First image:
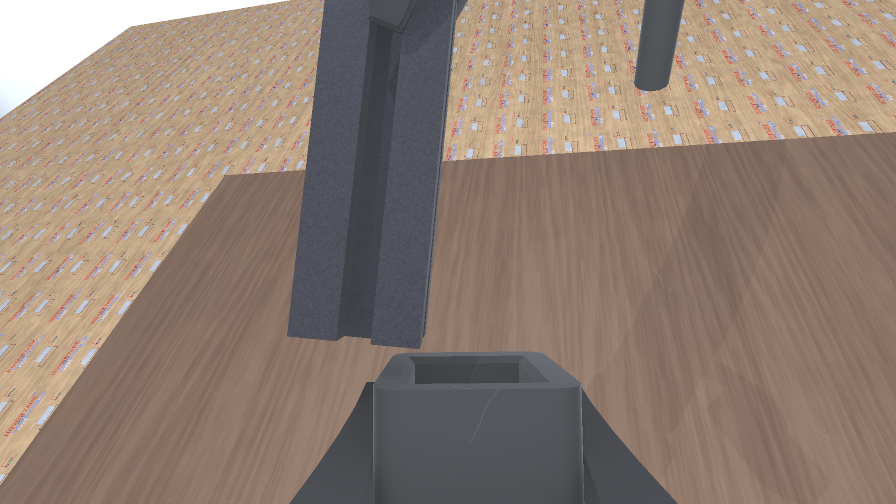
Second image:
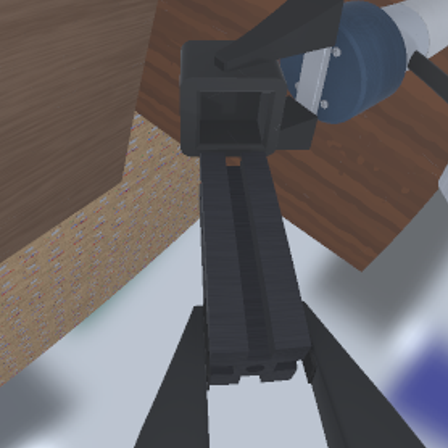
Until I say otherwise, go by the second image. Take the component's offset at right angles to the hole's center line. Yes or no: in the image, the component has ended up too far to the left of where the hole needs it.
Yes
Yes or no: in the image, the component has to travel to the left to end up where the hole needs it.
No
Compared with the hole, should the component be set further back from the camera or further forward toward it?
Further forward
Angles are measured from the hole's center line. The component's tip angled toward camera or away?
away
